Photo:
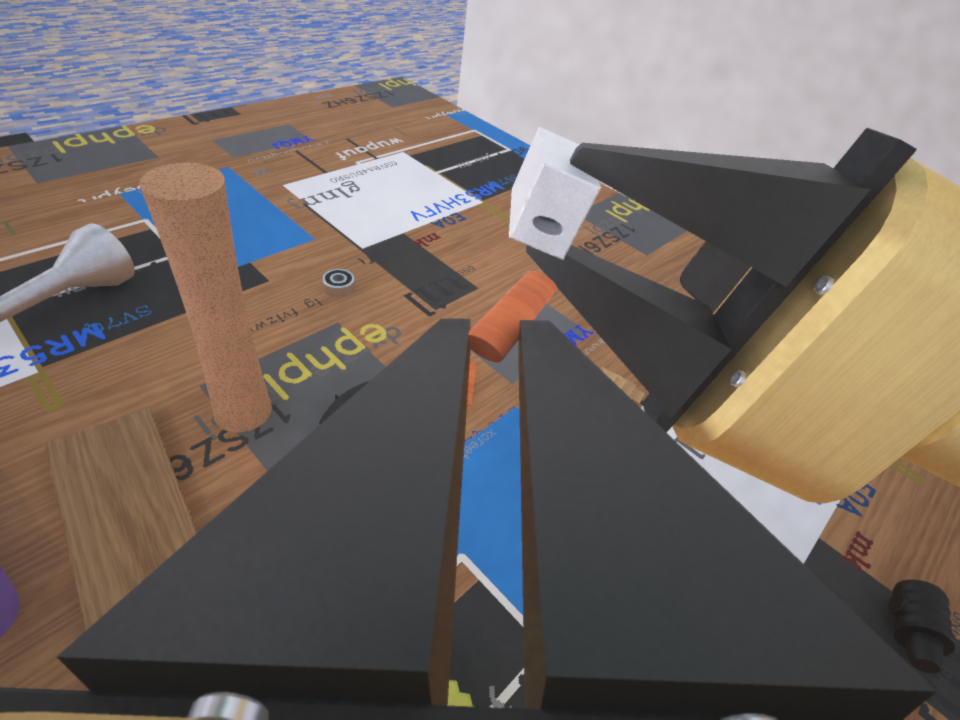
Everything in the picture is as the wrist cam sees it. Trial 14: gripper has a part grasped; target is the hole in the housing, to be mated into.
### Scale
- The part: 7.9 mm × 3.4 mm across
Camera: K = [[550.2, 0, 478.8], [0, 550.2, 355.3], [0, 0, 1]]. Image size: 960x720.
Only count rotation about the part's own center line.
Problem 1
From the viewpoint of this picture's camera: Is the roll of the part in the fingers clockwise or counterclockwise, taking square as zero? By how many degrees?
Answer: Clockwise, 24.4°
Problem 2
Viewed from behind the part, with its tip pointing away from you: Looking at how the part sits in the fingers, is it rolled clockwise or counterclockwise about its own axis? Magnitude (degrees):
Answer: Clockwise, 24.4°
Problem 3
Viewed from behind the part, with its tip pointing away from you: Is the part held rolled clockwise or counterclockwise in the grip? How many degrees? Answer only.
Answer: Clockwise, 24.4°
